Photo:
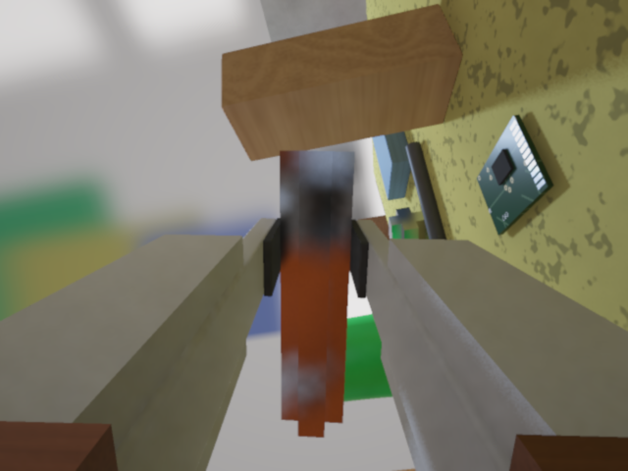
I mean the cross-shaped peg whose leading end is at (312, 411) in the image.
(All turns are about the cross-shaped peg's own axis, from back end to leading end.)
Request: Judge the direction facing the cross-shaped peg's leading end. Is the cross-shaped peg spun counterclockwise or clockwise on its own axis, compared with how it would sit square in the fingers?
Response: counterclockwise
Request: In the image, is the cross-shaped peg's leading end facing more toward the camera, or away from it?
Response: away
